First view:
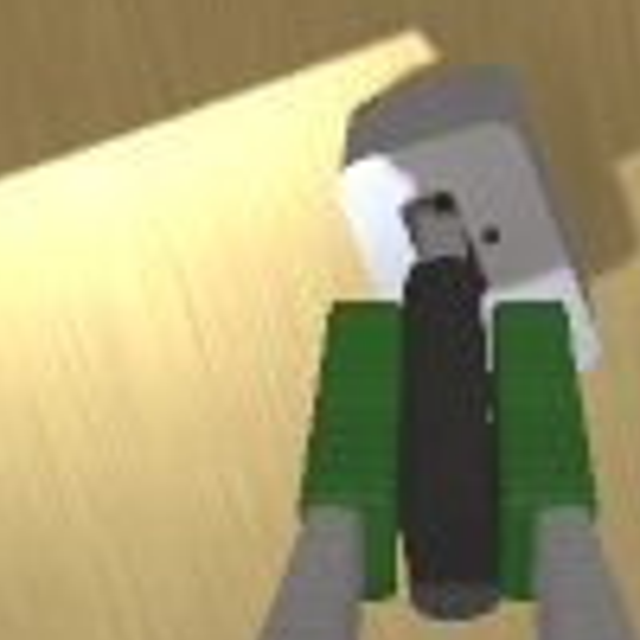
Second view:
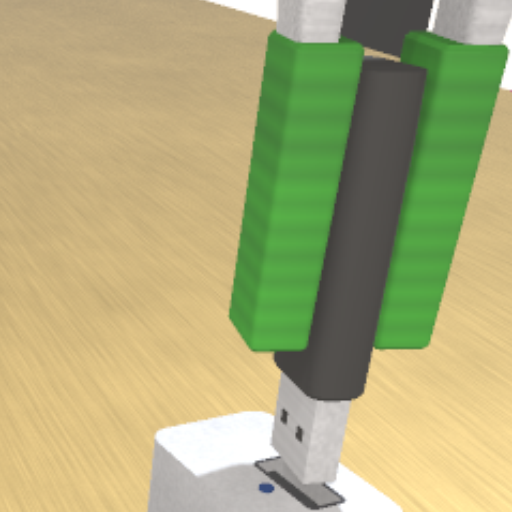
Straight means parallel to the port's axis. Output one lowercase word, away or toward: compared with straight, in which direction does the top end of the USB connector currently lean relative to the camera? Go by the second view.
away
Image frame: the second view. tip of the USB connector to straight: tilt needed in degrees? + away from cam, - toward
+2.4°
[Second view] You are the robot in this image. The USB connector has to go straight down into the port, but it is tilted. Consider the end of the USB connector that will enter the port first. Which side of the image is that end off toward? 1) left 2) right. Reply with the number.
2
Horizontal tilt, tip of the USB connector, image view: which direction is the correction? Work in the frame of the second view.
Left
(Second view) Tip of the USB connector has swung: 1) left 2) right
2
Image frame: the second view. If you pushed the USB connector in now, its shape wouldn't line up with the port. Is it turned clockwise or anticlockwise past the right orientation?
It's turned clockwise past it.
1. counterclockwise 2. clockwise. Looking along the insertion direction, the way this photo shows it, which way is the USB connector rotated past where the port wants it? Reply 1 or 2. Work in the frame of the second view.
2
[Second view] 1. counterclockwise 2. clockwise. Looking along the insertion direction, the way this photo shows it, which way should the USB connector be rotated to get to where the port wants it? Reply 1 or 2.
1
